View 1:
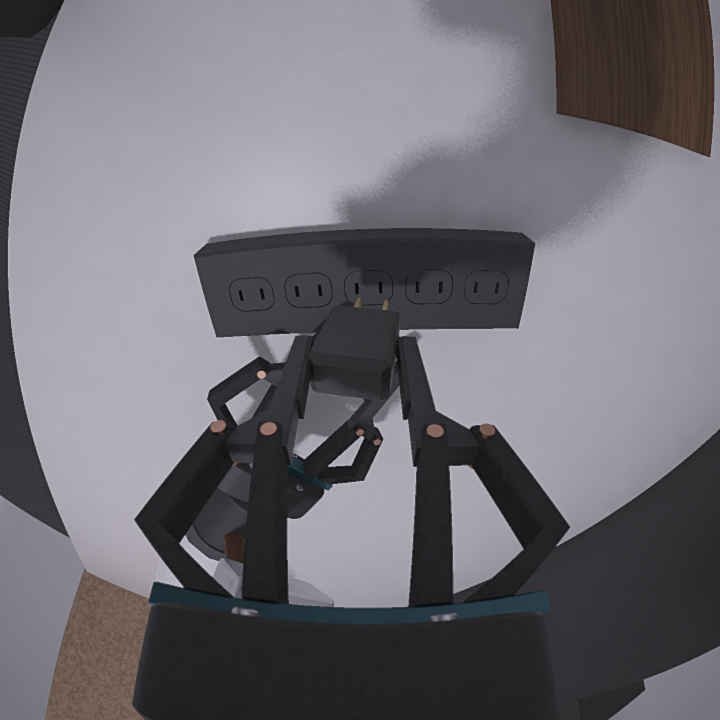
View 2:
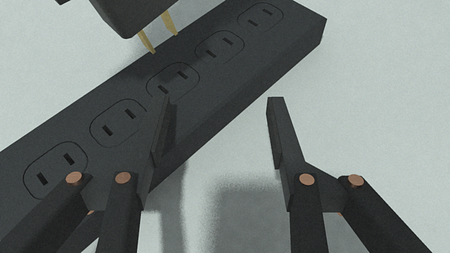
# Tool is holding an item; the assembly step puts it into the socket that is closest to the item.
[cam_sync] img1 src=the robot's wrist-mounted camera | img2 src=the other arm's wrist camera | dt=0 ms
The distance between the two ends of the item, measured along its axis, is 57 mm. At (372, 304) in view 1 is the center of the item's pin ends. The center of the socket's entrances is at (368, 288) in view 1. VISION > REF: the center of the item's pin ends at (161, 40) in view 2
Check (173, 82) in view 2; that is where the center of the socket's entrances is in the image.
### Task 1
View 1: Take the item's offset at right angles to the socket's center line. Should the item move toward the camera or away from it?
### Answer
away
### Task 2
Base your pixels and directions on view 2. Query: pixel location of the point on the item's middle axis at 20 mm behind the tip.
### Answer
(143, 6)
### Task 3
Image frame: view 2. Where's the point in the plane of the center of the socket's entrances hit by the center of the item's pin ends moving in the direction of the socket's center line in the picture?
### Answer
(172, 77)
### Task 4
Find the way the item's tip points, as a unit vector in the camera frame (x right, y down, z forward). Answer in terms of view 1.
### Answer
[0.18, -0.62, 0.76]
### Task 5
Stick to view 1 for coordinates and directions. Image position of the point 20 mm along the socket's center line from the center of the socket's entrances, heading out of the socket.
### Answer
(369, 305)
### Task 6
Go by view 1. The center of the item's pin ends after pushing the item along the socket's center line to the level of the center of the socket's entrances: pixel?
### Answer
(372, 283)
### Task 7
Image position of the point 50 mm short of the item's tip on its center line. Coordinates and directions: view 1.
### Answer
(351, 370)
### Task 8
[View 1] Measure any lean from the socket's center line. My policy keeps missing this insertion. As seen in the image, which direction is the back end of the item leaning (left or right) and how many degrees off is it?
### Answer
Left, 10.0 degrees
